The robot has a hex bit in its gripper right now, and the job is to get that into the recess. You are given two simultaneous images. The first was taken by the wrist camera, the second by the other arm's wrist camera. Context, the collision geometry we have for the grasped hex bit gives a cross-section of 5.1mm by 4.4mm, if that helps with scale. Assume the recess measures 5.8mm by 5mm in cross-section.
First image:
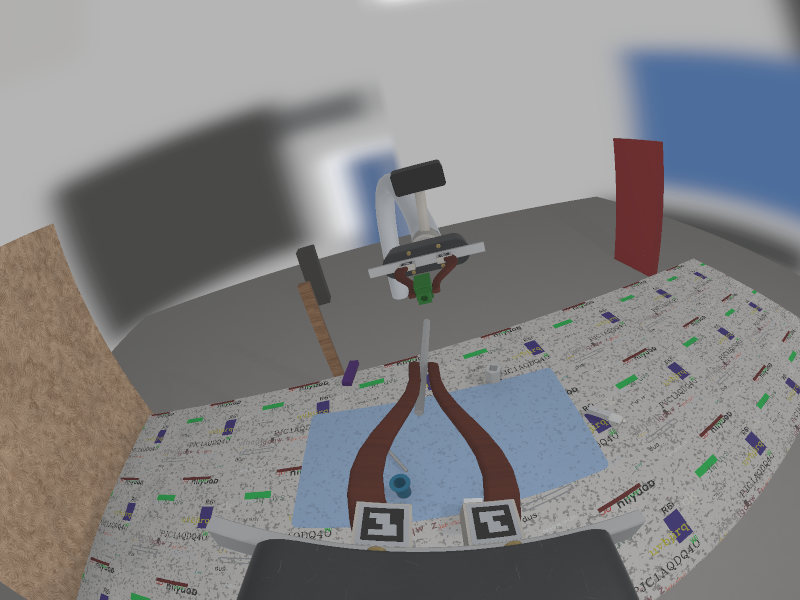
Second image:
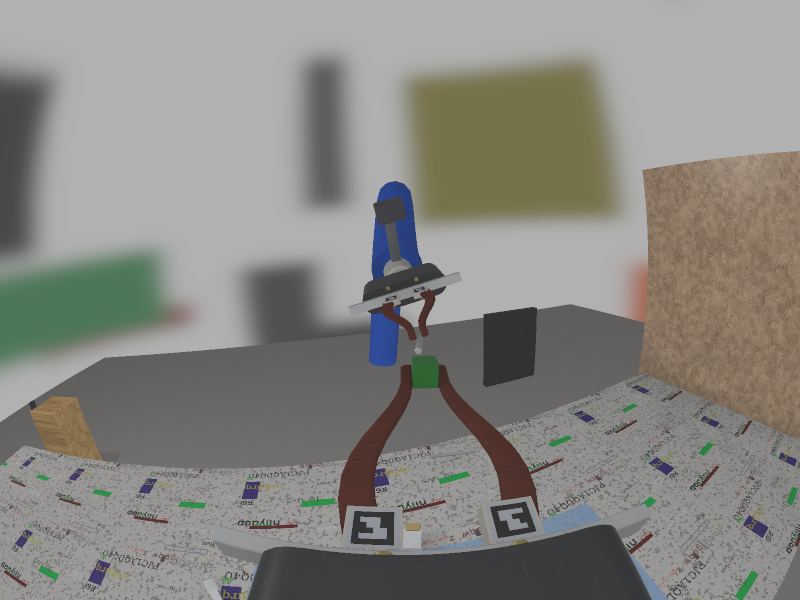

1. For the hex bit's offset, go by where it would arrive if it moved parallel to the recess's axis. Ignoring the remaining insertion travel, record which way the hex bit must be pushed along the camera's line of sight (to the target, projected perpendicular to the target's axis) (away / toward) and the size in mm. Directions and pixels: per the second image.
Away, 1.2 mm
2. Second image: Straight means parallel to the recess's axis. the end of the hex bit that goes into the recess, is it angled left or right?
left
